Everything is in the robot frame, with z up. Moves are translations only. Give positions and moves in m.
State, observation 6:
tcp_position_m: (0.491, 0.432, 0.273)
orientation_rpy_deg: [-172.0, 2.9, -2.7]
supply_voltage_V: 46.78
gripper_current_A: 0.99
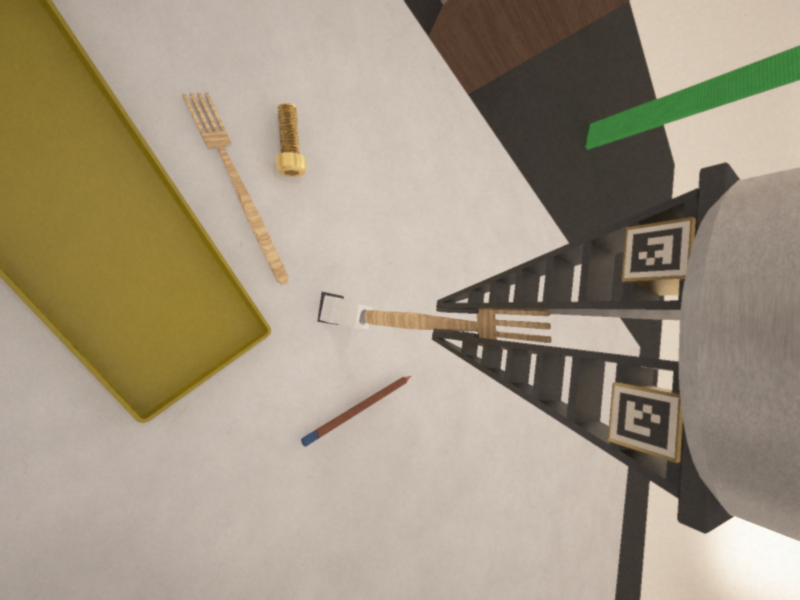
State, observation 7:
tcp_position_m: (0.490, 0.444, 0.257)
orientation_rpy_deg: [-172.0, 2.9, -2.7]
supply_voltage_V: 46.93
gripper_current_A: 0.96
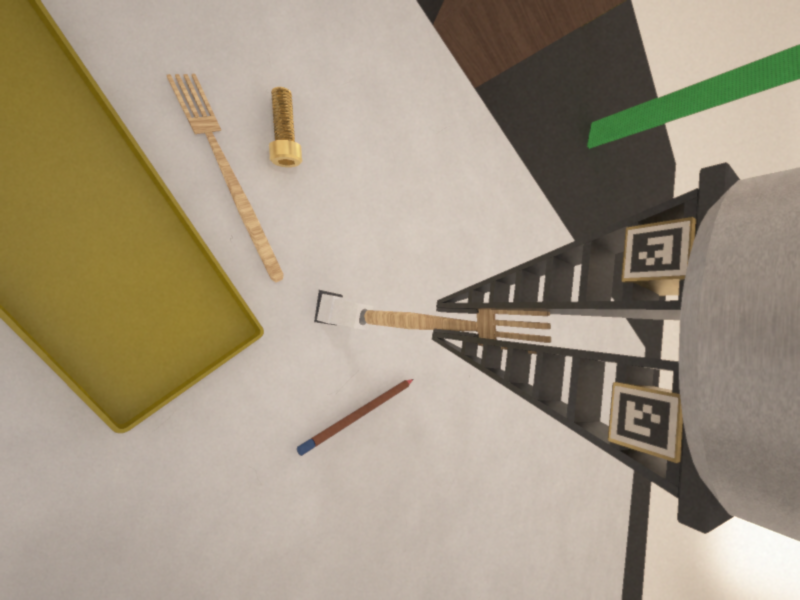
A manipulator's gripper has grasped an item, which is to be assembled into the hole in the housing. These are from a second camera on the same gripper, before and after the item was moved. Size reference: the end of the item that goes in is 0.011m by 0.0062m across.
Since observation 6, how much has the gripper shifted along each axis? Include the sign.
(-0.001, 0.012, -0.016)
